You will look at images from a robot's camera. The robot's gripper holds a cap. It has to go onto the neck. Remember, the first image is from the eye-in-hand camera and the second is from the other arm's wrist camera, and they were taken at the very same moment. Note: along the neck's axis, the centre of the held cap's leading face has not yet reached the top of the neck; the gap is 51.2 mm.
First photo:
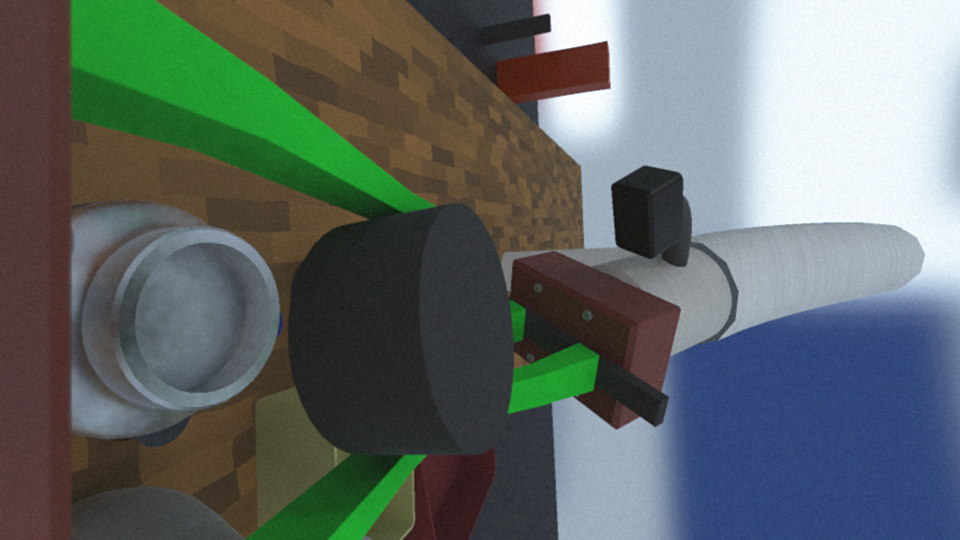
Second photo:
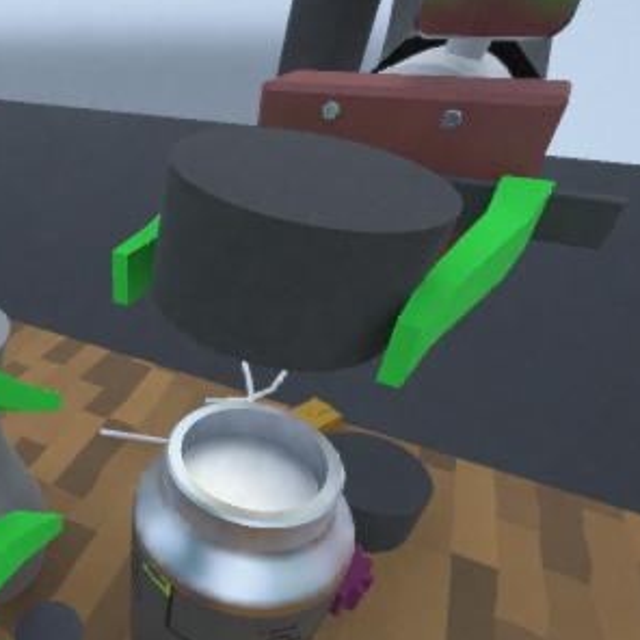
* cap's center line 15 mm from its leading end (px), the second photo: (287, 237)
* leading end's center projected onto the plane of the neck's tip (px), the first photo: (218, 331)
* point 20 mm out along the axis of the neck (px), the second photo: (264, 402)
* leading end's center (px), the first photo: (370, 334)
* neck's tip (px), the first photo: (213, 316)
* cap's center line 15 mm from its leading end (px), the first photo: (423, 329)
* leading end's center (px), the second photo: (268, 296)
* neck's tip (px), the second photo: (252, 454)

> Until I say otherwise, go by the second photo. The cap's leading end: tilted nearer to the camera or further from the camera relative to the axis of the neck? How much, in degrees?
1.6 degrees further

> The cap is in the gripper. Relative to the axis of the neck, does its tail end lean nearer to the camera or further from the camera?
nearer

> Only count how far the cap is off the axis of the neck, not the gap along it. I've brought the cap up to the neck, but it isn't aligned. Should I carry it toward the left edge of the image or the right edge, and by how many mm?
The right edge, 5 mm

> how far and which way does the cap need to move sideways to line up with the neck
5 mm right
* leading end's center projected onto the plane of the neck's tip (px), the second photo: (237, 451)

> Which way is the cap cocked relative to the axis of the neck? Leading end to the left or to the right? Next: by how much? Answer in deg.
5.8 degrees left

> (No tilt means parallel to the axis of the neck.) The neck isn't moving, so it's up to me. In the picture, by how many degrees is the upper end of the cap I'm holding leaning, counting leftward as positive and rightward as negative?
-5.8°
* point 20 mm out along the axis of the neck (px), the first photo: (268, 316)
